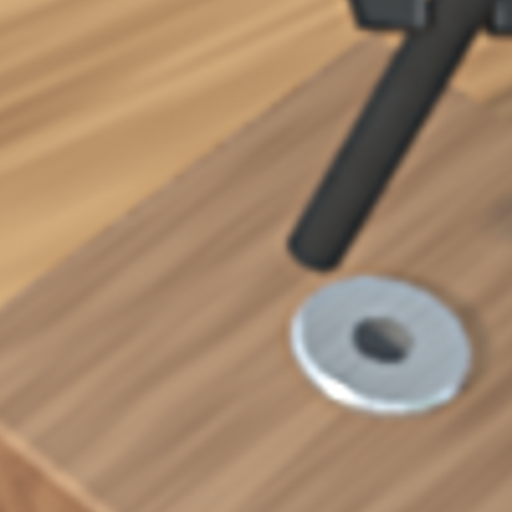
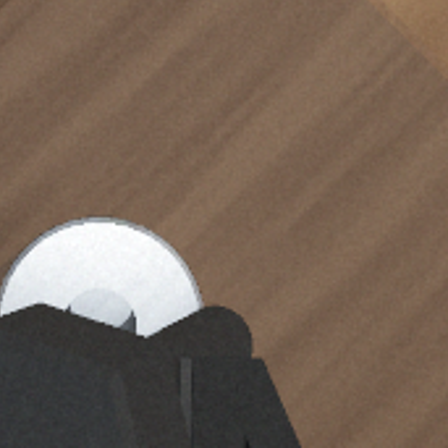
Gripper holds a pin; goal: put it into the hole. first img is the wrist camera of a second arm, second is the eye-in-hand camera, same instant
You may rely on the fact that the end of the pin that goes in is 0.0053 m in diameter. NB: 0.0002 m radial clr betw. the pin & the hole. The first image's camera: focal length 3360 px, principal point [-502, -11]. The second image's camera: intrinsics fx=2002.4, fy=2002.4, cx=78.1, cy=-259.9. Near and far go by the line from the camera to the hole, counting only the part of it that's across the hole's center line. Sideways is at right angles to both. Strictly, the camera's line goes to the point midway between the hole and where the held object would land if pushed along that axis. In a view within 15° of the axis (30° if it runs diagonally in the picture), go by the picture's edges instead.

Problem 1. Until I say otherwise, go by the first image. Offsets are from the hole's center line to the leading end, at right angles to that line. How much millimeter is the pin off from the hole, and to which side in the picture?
7.8 mm to the left
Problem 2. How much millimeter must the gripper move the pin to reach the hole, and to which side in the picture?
7.8 mm to the right
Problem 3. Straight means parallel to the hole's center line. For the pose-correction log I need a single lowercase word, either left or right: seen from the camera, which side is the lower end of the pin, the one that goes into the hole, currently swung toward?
left
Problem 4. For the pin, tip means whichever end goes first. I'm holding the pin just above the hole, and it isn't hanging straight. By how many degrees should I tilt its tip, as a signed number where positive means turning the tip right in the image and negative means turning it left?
11.7°
